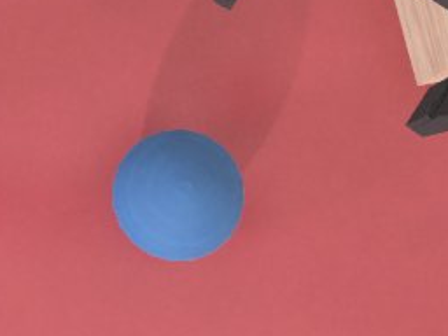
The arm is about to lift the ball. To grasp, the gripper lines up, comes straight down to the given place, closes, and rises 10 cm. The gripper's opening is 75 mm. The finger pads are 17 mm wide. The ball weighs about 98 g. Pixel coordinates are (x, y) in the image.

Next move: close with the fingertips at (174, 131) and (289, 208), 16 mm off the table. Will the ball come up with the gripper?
No
